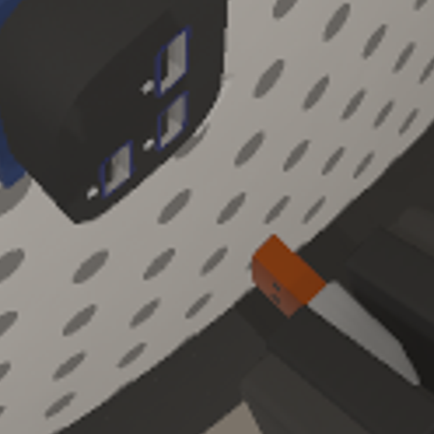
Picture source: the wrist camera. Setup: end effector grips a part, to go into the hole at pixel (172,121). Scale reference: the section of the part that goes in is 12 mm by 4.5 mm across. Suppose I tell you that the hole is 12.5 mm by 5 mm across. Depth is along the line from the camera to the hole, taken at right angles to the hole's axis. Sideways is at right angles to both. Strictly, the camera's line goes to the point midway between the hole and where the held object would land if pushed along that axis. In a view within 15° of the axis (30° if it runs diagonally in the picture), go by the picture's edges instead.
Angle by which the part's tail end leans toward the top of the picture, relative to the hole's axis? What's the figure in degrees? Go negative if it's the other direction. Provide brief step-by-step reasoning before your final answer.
Tip at [262, 257]
10 mm back along its center line: [306, 300]
If it were straight, that would be at [305, 302]
The difference has a component of 1.9 px toward the top of the picture
At about 7.14 px/mm, that's 1.9 / 7.14 = 0.3 mm
Its tail end leans asin(0.3 / 10) = 2° that way, so its tip points toward the bottom of the picture
So: 2
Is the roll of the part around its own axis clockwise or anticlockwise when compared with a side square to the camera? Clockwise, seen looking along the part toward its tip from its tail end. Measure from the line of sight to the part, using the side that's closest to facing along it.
Clockwise
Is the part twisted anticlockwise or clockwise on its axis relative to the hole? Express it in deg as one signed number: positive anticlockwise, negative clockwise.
3
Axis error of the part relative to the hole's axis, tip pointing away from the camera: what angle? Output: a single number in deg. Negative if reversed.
5
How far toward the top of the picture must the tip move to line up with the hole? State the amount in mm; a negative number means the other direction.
4.9
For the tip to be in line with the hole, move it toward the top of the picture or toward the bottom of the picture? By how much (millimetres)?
4.9 mm up
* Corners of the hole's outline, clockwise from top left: [161, 114], [183, 93], [182, 128], [160, 148]
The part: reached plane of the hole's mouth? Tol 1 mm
No
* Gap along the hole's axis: 28.2 mm
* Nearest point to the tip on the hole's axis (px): [288, 236]
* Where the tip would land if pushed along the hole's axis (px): [145, 139]
